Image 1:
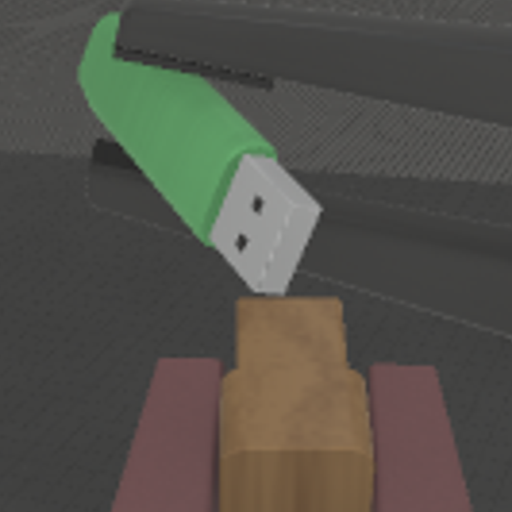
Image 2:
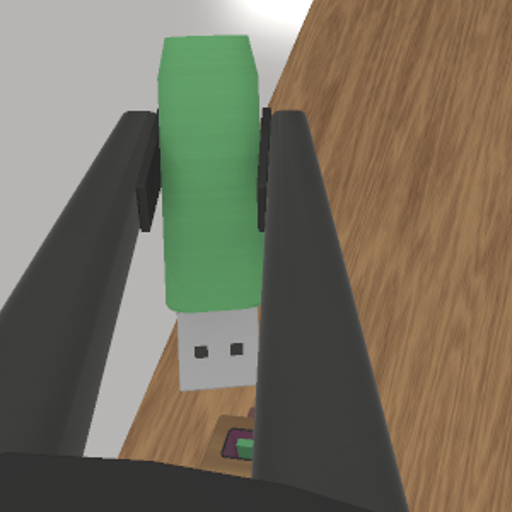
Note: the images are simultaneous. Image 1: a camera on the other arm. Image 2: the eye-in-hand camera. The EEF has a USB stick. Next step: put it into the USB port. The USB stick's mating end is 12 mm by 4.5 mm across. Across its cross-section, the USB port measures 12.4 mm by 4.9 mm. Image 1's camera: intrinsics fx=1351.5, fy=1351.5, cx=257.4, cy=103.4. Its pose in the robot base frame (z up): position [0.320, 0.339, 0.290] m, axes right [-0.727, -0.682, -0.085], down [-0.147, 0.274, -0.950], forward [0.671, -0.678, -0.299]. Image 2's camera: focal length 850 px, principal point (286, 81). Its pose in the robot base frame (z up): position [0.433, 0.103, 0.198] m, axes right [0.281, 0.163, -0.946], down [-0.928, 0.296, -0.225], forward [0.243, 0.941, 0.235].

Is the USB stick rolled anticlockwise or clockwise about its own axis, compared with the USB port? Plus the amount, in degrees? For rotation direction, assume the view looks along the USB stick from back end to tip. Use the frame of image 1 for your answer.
24 degrees anticlockwise
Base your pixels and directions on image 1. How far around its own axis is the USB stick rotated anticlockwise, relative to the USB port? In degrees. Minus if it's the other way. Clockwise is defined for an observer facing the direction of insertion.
24
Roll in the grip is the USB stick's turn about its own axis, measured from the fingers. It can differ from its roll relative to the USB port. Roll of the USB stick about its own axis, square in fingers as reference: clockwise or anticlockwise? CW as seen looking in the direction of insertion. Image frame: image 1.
Anticlockwise
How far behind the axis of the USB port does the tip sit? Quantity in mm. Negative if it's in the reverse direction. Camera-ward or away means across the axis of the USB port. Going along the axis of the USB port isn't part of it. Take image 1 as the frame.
-4.8
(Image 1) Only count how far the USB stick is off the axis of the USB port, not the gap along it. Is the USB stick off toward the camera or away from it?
toward
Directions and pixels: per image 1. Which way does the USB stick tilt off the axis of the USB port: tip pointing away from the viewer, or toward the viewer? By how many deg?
4 degrees away
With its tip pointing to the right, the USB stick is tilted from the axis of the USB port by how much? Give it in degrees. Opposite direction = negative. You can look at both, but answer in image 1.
28
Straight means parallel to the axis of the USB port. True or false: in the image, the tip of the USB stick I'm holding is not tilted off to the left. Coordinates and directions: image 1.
True
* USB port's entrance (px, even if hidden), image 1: (287, 363)
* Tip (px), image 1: (288, 251)
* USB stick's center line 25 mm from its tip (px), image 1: (192, 145)
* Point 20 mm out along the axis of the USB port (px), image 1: (283, 253)
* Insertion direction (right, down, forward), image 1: [0.01, 0.50, -0.87]
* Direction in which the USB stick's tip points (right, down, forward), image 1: [0.48, 0.47, -0.74]
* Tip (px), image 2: (219, 383)
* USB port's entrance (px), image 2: (263, 446)
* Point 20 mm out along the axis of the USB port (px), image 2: (244, 354)
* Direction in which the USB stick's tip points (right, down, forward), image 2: [0.04, 1.00, 0.00]
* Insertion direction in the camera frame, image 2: [0.13, 0.88, 0.47]
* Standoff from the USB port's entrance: 13.9 mm
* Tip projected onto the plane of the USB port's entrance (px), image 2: (234, 445)
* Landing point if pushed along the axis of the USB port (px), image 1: (292, 328)
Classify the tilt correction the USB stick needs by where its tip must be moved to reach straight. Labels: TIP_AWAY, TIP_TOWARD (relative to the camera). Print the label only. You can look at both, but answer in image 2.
TIP_AWAY
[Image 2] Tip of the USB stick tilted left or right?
Left
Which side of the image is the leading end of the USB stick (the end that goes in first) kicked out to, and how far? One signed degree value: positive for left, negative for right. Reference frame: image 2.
10°
